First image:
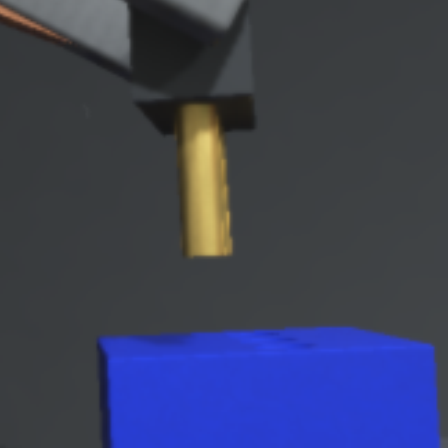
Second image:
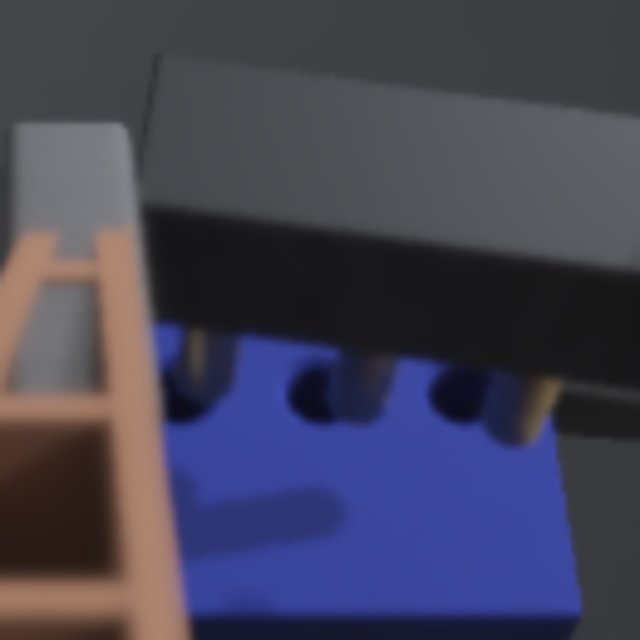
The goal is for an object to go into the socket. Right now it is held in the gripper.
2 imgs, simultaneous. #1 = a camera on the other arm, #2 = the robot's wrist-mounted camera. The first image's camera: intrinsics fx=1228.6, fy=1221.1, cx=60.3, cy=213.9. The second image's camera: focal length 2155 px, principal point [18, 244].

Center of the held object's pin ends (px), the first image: [208, 255]
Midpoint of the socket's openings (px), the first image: [267, 339]
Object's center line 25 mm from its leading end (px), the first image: [198, 53]
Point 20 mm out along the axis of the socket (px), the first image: [259, 178]
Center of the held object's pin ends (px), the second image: [357, 399]
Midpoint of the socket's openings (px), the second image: [319, 392]
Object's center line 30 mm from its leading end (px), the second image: [416, 176]
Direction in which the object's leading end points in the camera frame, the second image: [0.00, 0.56, 0.83]
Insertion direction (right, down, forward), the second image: [0.00, 0.56, 0.83]
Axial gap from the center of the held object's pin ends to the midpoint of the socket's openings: 11 mm
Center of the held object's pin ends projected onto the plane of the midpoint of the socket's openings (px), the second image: [340, 464]
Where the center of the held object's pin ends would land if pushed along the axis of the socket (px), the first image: [212, 342]

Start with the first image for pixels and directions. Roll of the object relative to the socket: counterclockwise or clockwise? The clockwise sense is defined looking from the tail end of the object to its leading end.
Clockwise

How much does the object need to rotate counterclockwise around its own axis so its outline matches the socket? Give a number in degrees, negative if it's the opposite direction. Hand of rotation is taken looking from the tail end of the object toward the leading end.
+9

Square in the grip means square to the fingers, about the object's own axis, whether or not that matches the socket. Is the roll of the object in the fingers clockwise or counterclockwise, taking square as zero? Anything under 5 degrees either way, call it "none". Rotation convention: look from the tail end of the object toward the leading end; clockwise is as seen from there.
Clockwise

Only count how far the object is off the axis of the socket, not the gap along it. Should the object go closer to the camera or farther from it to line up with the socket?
Farther

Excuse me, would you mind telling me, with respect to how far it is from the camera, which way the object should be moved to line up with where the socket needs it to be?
Farther from the camera

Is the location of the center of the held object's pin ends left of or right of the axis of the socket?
Left

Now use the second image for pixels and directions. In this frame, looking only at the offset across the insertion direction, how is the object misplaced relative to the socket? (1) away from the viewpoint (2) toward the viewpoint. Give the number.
2
